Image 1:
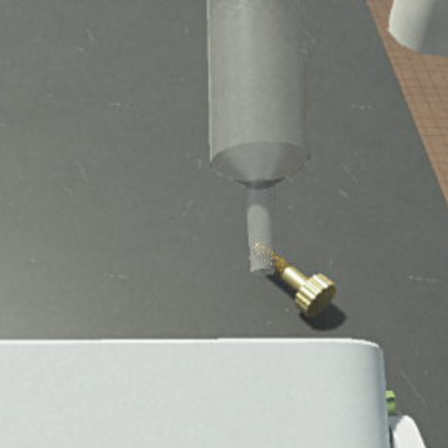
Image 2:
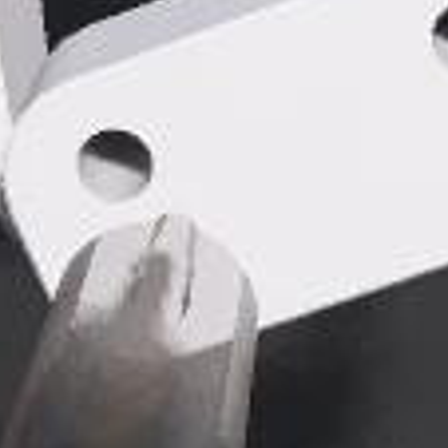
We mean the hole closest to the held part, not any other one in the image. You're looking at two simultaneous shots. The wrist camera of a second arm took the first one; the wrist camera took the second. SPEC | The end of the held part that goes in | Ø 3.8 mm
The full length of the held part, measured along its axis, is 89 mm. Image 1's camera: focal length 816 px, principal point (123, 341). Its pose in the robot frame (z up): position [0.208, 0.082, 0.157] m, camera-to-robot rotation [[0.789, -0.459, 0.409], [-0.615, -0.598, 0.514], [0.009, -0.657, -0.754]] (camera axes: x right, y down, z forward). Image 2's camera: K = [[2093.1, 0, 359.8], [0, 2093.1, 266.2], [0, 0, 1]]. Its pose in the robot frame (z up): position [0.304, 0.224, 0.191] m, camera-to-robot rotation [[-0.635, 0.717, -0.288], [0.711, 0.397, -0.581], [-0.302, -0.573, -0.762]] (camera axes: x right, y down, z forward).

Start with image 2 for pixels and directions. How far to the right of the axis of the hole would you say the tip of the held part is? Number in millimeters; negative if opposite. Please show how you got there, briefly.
Tip at (175, 232), hole at (115, 165)
Gap along the axis ≈ 10.7 mm
Pushed straight in, it lands at (185, 181)
Its miss has a component of 72.4 px right
Scale that way ≈ 13.57 px/mm
Offset = 72.4 / 13.57 = 5.3 mm
Answer: 5.3

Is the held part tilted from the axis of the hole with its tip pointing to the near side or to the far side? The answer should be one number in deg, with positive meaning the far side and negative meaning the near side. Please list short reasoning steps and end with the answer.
Tip at (175, 232)
20 mm back along its center line: (148, 349)
If it were straight, that would be at (152, 349)
The difference has a component of 1.5 px to the far side
At about 15.05 px/mm, that's 1.5 / 15.05 = 0.1 mm
Its tail end leans asin(0.1 / 20) = 0° that way
Answer: 0
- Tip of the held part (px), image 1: (262, 272)
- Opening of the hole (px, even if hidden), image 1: (307, 350)
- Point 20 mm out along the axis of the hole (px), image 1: (299, 193)
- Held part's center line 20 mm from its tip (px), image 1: (258, 125)
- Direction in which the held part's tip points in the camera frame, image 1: [0.00, 0.98, -0.20]
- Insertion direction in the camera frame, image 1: [0.01, 0.98, -0.20]
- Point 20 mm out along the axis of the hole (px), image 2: (85, 265)
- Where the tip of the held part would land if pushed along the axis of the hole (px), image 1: (266, 354)
